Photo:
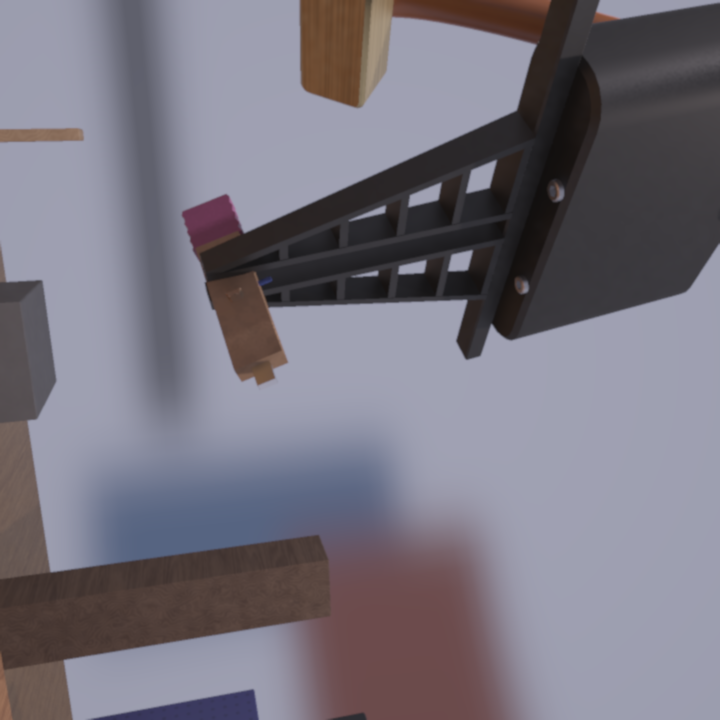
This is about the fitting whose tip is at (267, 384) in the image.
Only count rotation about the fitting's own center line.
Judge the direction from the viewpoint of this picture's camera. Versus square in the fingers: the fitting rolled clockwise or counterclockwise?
Counterclockwise
